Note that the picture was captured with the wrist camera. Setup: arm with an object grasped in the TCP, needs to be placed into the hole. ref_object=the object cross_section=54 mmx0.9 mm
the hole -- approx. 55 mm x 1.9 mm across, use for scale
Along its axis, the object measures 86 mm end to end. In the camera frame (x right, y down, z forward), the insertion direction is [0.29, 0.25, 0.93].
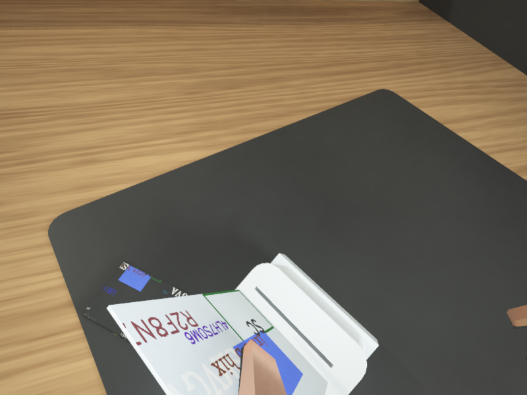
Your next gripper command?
It's lined up and straight, so push it straight in.
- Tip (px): [280, 333]
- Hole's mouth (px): [291, 324]
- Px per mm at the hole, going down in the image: 2.0
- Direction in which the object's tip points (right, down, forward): [0.29, 0.25, 0.93]
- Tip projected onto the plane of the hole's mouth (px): [291, 324]
